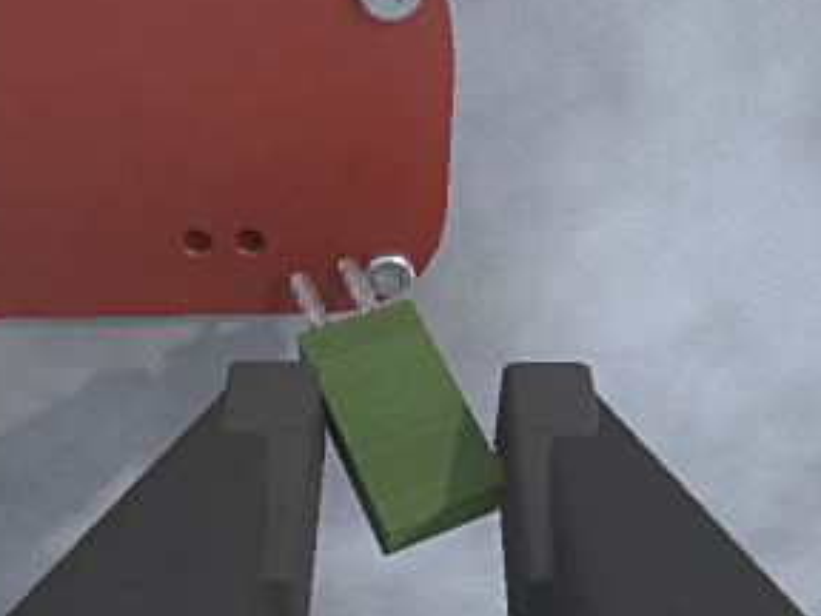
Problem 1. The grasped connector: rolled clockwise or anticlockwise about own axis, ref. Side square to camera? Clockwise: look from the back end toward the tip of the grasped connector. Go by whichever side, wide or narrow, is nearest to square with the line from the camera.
clockwise
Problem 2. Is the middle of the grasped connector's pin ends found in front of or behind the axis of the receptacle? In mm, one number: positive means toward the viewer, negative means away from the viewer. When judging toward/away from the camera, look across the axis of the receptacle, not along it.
-1
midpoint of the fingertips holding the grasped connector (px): (410,404)
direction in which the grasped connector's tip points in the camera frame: [-0.41, -0.82, 0.40]
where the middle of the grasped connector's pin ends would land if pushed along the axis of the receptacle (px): (323,262)
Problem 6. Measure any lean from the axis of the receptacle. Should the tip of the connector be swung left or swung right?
It should be swung right.
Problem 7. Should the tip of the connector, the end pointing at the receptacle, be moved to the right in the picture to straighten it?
Yes
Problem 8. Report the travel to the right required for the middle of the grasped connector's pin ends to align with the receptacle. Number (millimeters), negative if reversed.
-10
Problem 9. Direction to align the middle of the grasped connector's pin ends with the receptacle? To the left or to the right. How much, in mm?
10 mm left
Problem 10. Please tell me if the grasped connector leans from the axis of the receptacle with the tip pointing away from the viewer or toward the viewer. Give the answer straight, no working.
toward
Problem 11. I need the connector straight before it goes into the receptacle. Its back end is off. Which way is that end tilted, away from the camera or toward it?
Away from the camera.
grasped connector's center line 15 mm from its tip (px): (383,393)
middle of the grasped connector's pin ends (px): (323,272)
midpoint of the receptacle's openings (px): (223,242)
